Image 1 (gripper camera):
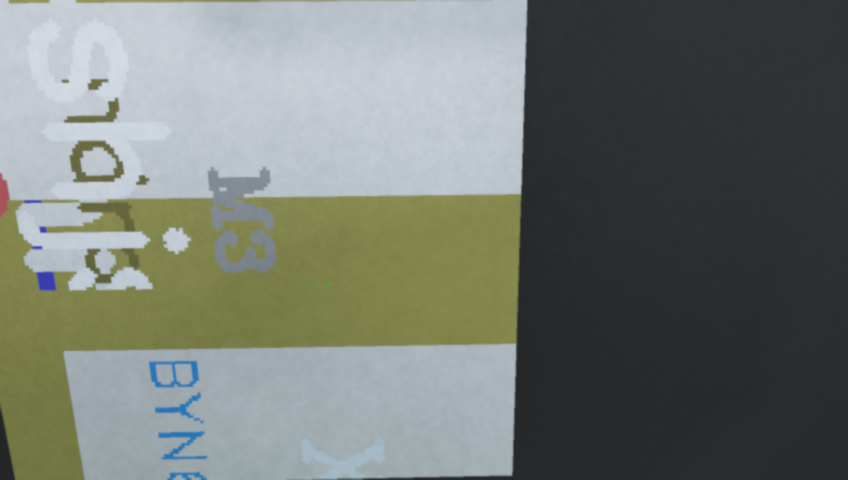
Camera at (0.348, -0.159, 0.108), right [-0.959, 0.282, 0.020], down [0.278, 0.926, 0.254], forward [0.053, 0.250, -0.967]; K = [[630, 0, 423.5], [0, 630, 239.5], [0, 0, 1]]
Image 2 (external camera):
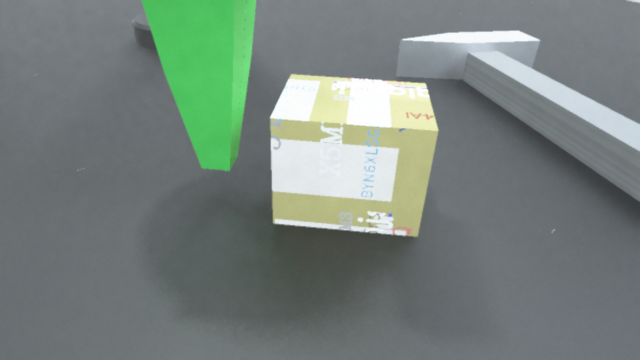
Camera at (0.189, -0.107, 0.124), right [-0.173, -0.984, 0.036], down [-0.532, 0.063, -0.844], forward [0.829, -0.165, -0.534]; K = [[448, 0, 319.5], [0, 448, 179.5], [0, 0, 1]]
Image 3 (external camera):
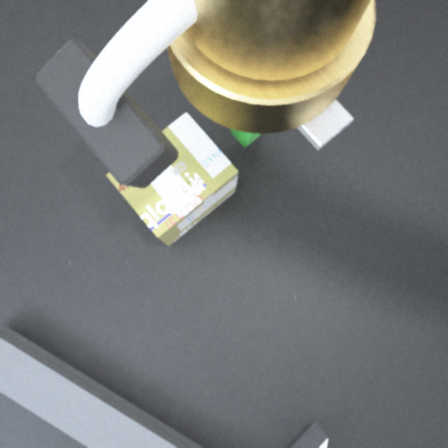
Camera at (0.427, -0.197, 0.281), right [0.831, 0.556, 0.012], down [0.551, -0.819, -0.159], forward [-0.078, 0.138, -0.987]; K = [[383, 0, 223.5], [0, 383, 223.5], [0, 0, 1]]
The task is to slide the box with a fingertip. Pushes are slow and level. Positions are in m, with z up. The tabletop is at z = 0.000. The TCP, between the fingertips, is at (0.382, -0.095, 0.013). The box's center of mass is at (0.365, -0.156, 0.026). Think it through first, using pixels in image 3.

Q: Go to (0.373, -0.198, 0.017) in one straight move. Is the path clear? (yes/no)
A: Path of the gripper's tip: (245, 135) to (153, 242)
Height above the table: 0.013 m to 0.017 m
After 0.019 m, a finger hits the box at (229, 162).
Answer: no
